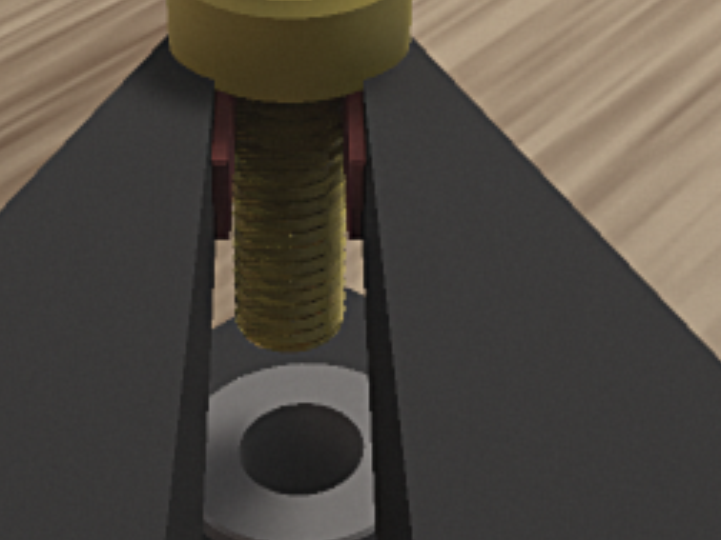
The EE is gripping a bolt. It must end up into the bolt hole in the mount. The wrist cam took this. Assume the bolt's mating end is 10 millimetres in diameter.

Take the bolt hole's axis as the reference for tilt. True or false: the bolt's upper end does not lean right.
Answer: false
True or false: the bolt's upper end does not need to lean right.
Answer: true
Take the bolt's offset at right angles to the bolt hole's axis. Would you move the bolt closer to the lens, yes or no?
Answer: Yes
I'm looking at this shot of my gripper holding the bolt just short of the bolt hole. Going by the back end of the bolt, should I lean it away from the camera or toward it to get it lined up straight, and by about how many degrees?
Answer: Away from the camera, 2°
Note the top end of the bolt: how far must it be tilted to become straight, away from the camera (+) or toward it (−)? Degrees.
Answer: 2°
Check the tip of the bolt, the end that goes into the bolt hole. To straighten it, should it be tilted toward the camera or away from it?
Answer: Toward the camera
